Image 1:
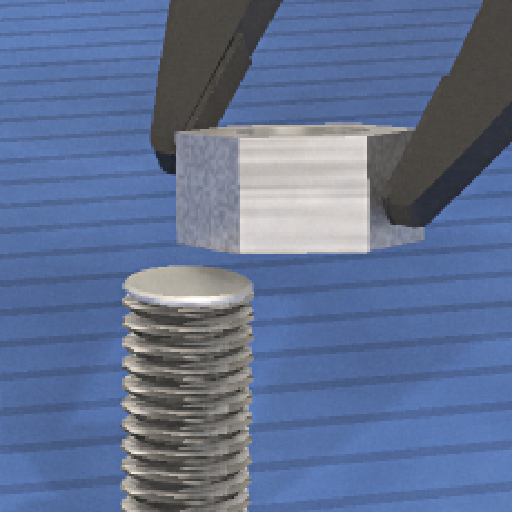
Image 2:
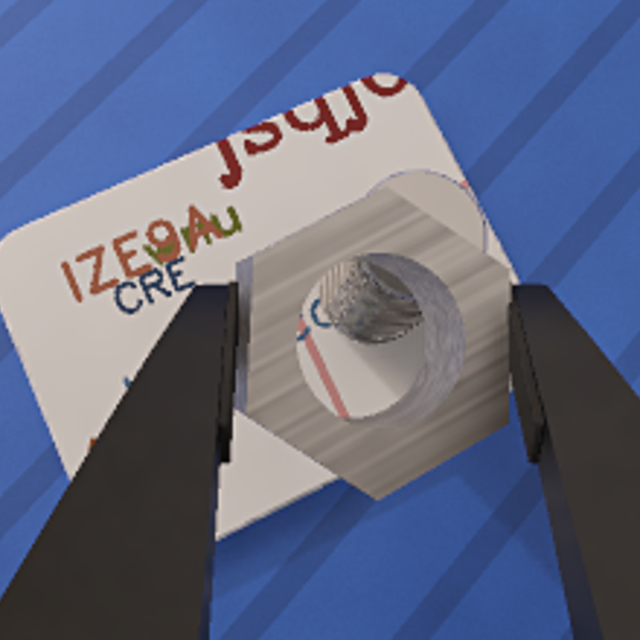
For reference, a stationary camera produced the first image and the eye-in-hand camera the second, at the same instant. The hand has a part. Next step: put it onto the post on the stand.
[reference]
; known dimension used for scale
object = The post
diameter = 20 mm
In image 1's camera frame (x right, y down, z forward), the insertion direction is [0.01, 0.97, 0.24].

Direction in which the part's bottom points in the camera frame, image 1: [0.02, 1.00, 0.08]
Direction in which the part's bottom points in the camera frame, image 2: [-0.17, 0.17, 0.97]
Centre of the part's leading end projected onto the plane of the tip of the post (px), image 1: [299, 268]
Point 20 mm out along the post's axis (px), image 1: [190, 150]
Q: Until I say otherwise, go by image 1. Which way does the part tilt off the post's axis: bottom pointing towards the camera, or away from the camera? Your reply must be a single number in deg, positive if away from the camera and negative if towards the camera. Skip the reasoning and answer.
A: -9
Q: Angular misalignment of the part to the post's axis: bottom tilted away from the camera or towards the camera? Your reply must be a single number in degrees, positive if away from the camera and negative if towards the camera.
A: -9
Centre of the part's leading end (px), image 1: [300, 243]
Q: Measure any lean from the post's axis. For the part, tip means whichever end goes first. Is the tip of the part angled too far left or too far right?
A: Too far right
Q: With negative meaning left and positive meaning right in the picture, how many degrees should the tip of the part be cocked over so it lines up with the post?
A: -2°
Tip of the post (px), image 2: [421, 233]
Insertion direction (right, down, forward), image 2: [-0.07, 0.30, 0.95]
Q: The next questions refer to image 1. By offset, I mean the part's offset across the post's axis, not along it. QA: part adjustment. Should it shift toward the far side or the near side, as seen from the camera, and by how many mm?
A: Near side, 9 mm
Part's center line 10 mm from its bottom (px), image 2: [368, 339]
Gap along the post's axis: 4 mm
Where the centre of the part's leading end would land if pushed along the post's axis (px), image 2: [347, 341]
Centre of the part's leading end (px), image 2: [351, 338]
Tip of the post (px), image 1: [188, 281]
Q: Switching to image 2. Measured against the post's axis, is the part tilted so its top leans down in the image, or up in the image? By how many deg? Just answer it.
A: 7° down
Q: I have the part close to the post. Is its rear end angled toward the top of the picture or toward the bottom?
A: Bottom
